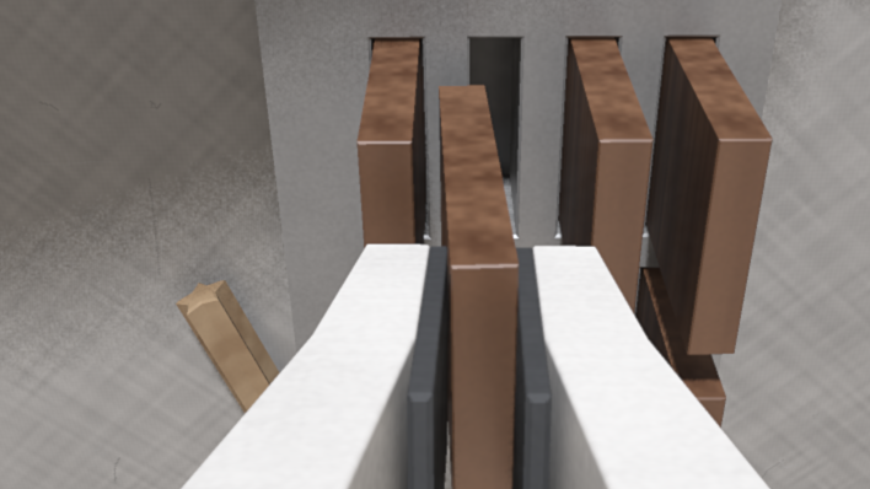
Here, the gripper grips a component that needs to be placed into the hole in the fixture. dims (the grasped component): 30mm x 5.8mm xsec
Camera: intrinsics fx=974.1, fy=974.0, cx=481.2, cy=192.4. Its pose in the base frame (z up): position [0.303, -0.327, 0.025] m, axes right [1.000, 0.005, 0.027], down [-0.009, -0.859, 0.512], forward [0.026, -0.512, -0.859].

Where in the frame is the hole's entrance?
(494, 143)

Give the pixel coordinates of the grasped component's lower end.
(462, 190)

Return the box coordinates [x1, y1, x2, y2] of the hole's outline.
[469, 38, 521, 236]

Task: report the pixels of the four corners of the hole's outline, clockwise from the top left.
(469, 38), (521, 38), (516, 236), (469, 236)

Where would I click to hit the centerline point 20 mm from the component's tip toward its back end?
(469, 264)

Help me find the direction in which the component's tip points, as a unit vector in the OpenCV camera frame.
[-0.06, -0.43, 0.90]

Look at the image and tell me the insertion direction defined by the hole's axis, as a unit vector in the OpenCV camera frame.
[-0.03, -0.51, 0.86]

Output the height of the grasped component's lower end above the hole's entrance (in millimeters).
7.1

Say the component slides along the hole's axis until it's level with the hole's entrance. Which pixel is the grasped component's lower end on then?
(461, 165)

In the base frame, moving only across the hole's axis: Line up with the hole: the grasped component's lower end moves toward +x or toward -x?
+x

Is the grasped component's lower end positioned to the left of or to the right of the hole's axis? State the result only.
Left

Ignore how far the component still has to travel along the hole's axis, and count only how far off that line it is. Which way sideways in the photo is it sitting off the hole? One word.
left

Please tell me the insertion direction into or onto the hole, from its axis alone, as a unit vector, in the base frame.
[0.00, 0.00, -1.00]

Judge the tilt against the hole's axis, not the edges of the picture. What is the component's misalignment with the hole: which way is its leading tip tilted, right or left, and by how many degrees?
Left, 2 degrees

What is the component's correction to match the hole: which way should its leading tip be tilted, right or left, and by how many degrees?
Right, 2 degrees

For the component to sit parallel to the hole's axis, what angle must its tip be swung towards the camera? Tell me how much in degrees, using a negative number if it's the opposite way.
5

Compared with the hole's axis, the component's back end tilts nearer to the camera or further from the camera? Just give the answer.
Nearer

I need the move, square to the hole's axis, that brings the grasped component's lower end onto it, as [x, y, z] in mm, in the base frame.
[4.6, 3.5, 0.0]

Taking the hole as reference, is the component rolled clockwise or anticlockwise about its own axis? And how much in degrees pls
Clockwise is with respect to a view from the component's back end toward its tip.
0 deg

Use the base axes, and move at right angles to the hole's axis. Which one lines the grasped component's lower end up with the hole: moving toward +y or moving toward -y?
+y

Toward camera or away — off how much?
3.2 mm away from the camera.

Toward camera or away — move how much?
3.2 mm toward the camera.
